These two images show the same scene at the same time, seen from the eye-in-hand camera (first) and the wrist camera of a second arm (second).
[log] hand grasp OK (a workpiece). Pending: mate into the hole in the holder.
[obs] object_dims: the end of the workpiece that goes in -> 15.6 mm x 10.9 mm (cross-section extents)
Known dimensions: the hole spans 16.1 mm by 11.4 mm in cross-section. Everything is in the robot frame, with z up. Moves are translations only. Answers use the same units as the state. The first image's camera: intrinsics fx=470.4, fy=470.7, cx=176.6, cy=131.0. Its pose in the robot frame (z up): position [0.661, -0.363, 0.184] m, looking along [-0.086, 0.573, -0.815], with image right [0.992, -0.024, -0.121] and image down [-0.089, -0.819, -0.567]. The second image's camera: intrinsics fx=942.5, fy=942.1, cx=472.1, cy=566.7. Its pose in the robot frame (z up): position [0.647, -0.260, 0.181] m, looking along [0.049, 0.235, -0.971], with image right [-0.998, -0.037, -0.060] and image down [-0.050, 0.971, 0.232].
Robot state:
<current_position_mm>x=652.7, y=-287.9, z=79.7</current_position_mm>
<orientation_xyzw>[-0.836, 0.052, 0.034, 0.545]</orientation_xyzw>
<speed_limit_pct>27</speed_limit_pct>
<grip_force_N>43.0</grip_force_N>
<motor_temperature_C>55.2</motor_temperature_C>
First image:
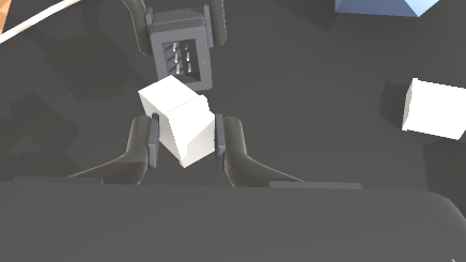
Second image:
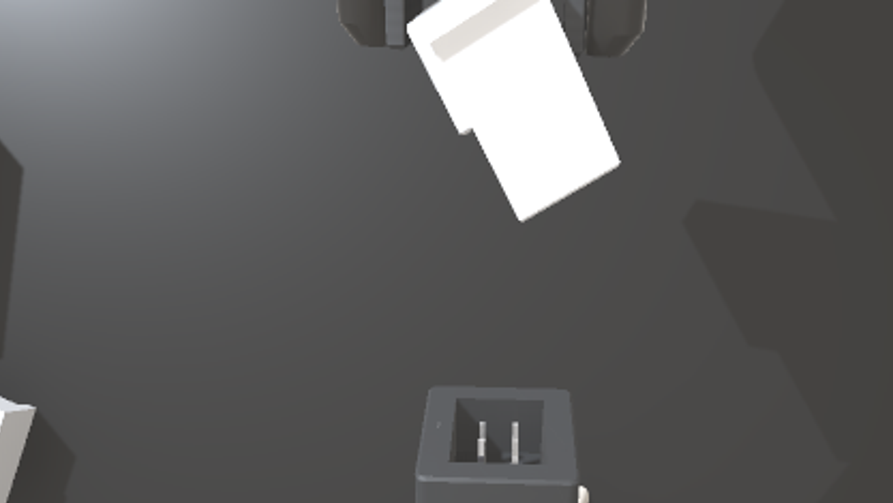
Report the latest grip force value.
43.0 N

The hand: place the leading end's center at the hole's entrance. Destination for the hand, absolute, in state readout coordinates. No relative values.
x=658.3, y=-260.8, z=68.0
